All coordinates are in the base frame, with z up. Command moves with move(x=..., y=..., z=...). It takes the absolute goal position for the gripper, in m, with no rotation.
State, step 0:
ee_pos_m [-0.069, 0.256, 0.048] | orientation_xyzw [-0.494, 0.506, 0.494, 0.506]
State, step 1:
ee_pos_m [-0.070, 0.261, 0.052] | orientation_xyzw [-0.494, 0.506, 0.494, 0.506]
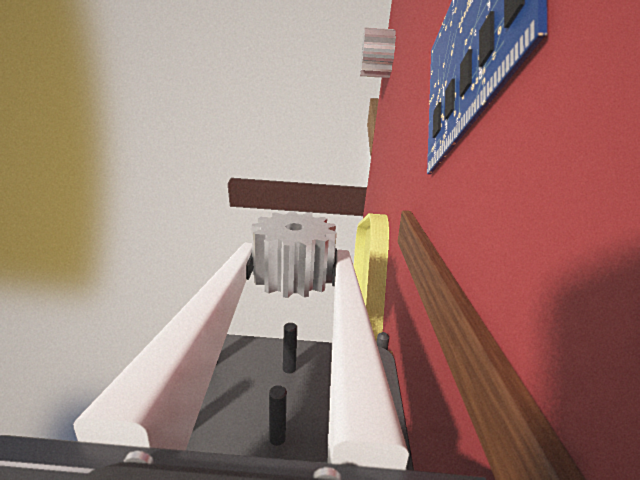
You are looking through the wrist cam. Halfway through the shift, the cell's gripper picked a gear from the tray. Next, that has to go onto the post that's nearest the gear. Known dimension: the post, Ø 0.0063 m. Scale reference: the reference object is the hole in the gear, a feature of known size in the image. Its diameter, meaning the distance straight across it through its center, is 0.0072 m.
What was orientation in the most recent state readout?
[-0.494, 0.506, 0.494, 0.506]

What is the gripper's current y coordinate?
0.261

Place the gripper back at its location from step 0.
move(x=-0.069, y=0.256, z=0.048)
